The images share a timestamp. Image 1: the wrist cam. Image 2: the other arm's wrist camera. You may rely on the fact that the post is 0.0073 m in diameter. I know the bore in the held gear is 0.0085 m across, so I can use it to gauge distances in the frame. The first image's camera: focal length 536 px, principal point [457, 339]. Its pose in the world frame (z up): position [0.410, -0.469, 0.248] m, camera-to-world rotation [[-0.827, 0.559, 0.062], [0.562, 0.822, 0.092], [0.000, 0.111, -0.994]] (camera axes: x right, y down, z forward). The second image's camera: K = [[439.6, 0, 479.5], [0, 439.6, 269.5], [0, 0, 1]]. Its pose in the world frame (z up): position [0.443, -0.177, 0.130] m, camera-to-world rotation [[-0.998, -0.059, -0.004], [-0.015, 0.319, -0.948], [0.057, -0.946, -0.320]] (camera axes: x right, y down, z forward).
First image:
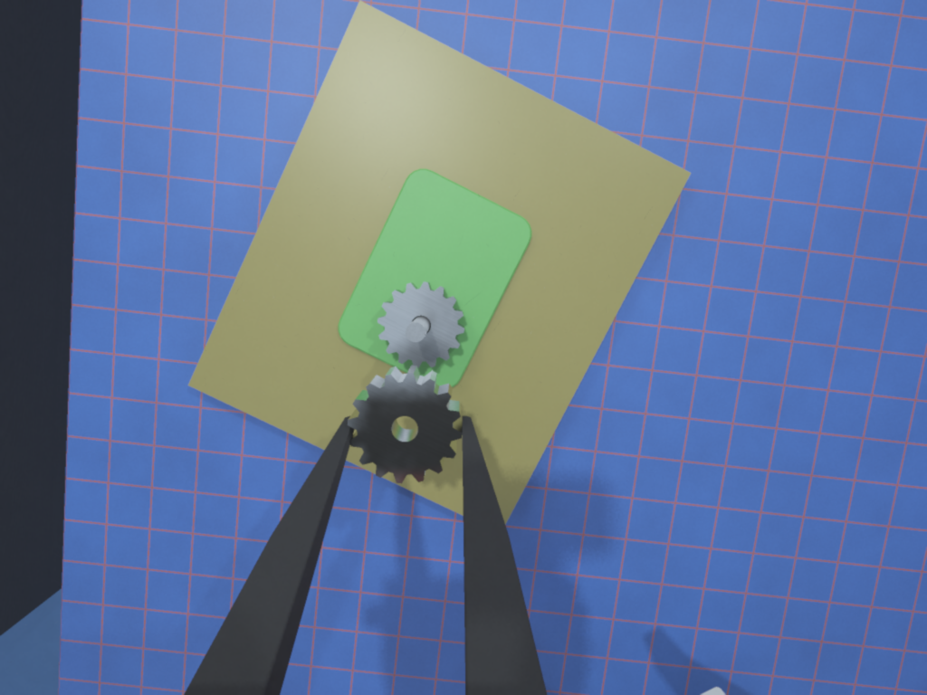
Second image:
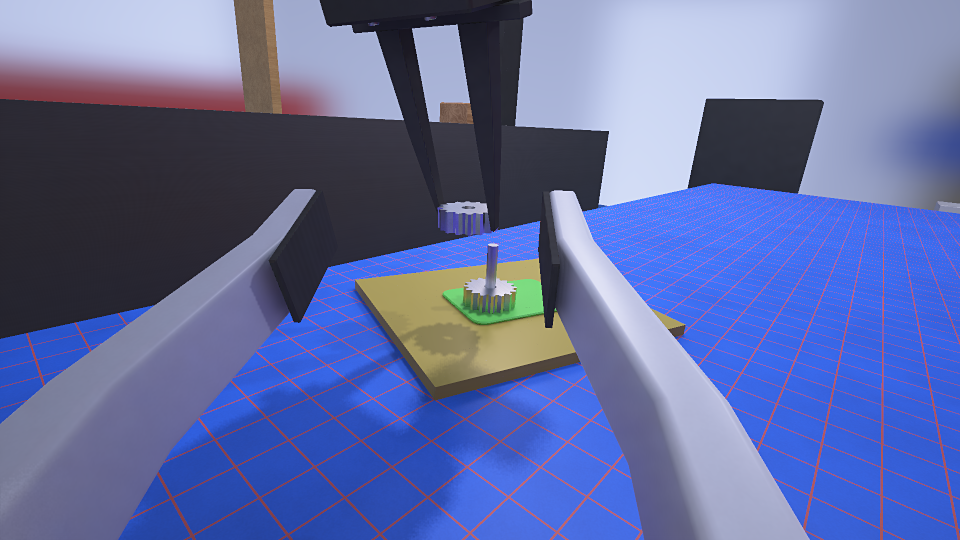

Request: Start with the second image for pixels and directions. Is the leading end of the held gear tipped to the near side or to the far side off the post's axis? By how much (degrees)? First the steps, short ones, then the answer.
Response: If it were straight, the held gear would be seen about 77° from end-on
It's seen about 75° from end-on
Its rear end leans 77 - 75 = 2° to the near side, so its leading end points to the far side
Answer: far side, 2 deg
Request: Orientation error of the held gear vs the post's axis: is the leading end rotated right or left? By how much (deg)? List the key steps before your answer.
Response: Leading end at [468, 227]
10 mm back along its center line: [468, 211]
If it were straight, that would be at [468, 211]
The difference has a component of 0.5 px left
At about 1.66 px/mm, that's 0.5 / 1.66 = 0.3 mm
Its rear end leans asin(0.3 / 10) = 2° that way, so its leading end points right
Answer: right, 2 deg
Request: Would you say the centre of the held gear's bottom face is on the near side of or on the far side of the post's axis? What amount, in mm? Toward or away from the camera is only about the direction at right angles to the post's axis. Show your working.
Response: Leading end at [468, 227], post at [493, 244]
Gap along the axis ≈ 16.1 mm
Pushed straight on, it lands at [466, 252]
Its miss has a component of 9.5 px to the near side
Scale that way ≈ 0.42 px/mm
Offset = 9.5 / 0.42 = 22.6 mm
Answer: near side, 22.6 mm
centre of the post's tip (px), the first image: [415, 332]
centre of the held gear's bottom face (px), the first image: [408, 417]
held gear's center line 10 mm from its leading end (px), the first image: [405, 426]
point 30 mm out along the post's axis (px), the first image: [407, 341]
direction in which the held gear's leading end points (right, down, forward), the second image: [-0.03, 0.94, 0.34]
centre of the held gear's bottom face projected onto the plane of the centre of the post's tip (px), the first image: [412, 406]
